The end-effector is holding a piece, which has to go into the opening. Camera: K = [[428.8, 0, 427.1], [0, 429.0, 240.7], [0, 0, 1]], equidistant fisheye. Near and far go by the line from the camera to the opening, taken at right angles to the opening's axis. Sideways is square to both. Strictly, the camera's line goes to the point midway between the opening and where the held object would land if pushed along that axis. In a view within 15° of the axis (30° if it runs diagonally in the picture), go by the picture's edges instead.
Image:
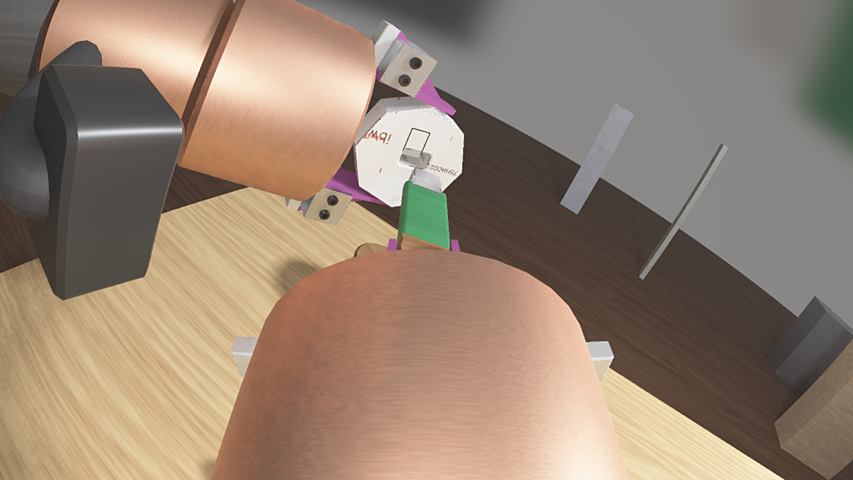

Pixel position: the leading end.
(424, 178)
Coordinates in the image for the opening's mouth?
(415, 159)
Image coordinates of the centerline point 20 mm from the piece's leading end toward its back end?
(424, 201)
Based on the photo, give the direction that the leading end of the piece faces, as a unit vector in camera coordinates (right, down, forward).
[0.00, -0.56, 0.83]
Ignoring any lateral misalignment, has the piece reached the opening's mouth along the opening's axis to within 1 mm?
No
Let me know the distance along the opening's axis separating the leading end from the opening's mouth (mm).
12.9
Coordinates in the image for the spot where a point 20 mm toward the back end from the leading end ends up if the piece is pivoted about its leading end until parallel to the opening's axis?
(437, 205)
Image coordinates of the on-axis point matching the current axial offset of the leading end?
(422, 174)
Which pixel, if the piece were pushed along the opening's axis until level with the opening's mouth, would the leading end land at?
(417, 163)
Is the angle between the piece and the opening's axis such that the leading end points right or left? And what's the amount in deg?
11 degrees right
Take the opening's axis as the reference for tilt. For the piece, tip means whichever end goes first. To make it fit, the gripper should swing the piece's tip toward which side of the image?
Left
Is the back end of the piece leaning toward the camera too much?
Yes
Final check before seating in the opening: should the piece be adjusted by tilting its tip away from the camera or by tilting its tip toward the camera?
It should be adjusted by tilting its tip 11° toward the camera.
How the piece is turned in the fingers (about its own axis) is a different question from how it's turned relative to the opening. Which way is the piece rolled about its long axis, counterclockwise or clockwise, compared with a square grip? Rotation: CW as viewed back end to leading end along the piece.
Clockwise
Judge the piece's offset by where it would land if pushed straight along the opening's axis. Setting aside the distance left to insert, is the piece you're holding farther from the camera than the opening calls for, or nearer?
Farther
